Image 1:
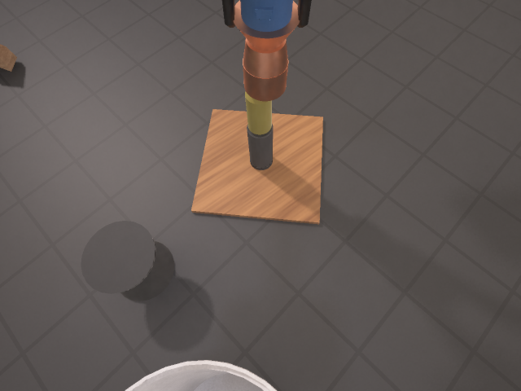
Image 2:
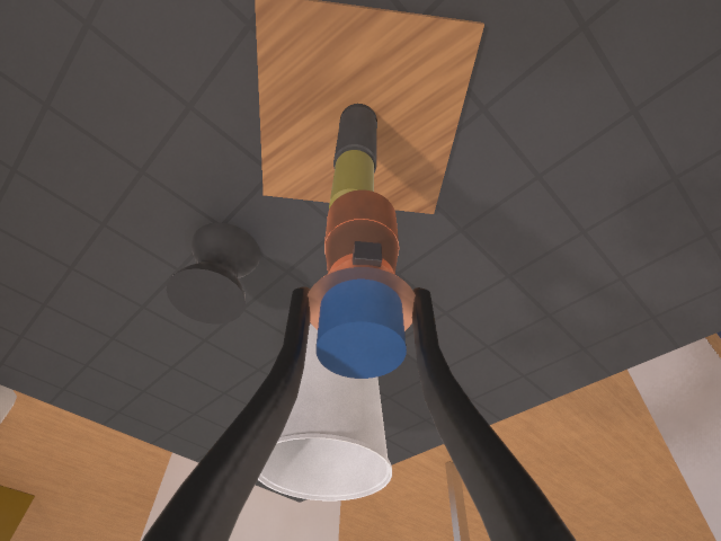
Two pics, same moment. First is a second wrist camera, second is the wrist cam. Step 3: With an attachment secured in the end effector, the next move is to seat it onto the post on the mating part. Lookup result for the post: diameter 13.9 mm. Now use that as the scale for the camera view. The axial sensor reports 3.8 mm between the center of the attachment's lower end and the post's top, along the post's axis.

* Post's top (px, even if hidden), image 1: [258, 90]
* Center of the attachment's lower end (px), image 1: [265, 85]
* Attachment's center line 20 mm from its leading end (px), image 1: [265, 51]
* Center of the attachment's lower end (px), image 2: [361, 219]
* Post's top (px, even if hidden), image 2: [351, 211]
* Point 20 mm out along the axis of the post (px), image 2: [347, 252]
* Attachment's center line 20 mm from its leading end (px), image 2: [361, 262]
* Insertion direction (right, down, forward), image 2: [0.03, -0.66, 0.75]
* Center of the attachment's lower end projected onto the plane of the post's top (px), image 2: [362, 212]
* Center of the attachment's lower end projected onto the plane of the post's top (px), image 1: [265, 90]
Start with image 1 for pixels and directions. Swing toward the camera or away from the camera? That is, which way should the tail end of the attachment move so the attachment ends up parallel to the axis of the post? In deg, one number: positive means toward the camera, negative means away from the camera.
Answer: 0
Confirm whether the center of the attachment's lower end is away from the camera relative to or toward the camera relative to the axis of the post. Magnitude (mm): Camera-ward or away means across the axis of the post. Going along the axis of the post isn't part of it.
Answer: Toward, 0.2 mm
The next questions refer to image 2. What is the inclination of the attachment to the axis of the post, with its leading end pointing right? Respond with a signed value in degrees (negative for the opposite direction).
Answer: -1
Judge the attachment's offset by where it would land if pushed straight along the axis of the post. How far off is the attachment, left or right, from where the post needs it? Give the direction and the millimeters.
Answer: 3.4 mm right
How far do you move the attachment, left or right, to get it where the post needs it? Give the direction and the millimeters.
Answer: 3.4 mm left
